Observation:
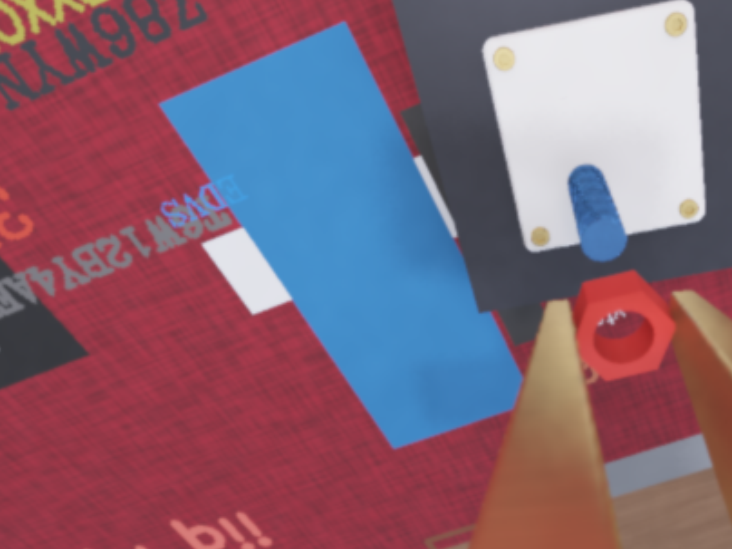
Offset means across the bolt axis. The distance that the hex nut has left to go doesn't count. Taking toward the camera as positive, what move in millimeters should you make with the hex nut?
6 mm

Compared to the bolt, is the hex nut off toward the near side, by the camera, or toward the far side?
Toward the far side, 6 mm.

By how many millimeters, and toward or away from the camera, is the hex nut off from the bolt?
6 mm away from the camera.

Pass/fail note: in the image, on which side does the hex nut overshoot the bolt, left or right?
Left

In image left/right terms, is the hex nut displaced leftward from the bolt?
Yes

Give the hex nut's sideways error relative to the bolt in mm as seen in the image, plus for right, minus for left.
-2 mm
